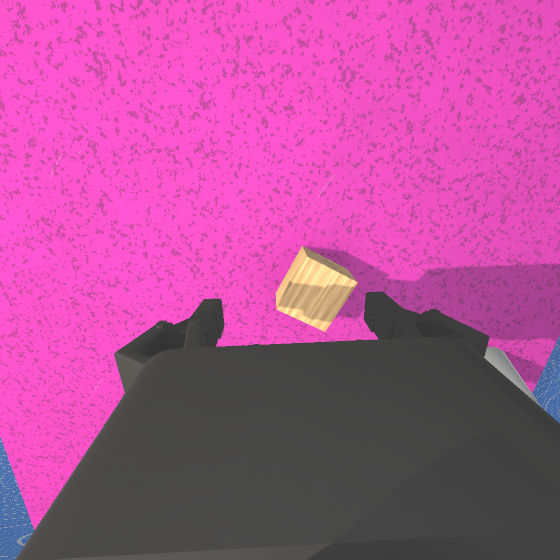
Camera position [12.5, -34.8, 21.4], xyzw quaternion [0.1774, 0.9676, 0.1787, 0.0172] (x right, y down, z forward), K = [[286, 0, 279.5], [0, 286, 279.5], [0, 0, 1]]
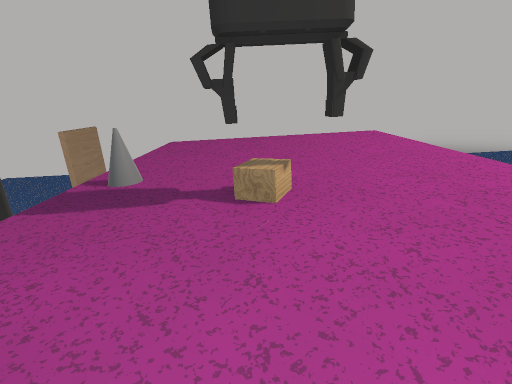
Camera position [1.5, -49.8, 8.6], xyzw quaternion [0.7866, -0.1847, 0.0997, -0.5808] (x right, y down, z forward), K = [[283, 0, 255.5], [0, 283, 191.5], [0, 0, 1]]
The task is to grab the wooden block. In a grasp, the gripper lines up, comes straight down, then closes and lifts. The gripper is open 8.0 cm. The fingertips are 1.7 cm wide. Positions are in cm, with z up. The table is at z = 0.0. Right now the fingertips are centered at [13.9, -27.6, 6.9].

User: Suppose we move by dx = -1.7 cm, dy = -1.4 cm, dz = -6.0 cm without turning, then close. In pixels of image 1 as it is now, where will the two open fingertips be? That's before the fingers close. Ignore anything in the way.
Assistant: [249, 251] and [357, 247]

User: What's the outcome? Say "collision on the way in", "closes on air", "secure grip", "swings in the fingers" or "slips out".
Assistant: slips out

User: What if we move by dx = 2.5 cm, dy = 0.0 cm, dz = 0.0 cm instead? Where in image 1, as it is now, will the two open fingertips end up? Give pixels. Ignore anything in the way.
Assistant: [182, 326] and [322, 320]

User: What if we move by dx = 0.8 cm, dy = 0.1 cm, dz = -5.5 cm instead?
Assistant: [225, 282] and [331, 278]

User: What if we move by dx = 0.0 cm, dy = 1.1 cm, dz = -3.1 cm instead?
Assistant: [236, 304] and [354, 299]

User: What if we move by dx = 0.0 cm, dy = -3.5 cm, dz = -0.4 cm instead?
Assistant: [196, 253] and [345, 247]
